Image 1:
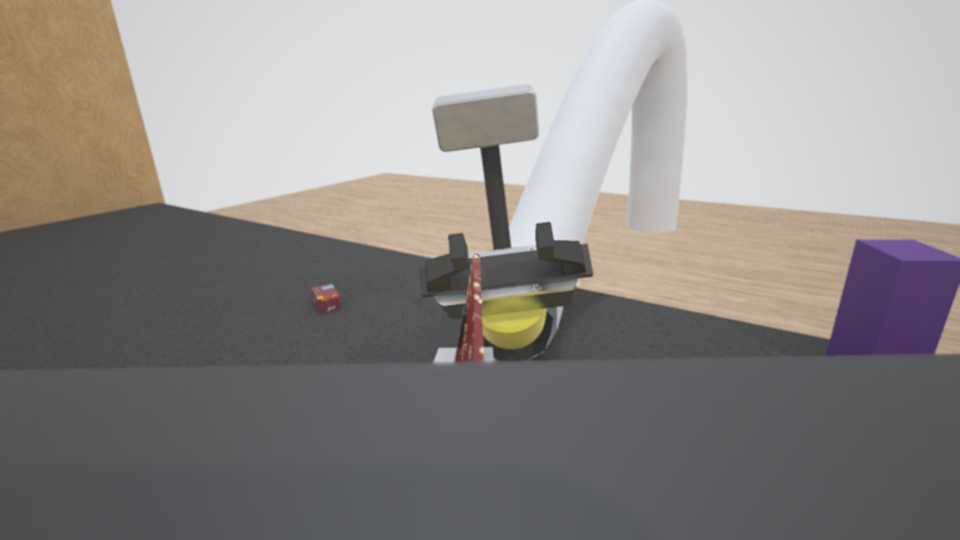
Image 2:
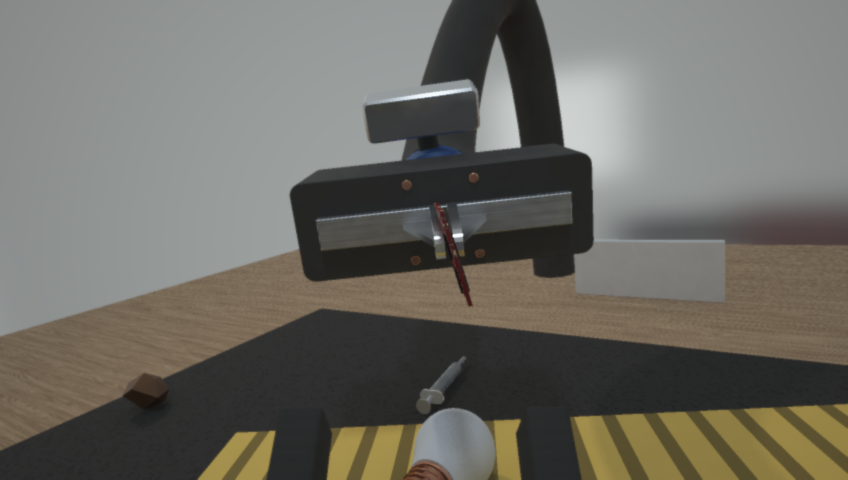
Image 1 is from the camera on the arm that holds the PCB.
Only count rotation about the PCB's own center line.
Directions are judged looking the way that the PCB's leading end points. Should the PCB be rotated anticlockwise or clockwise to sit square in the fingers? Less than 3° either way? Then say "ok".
Anticlockwise
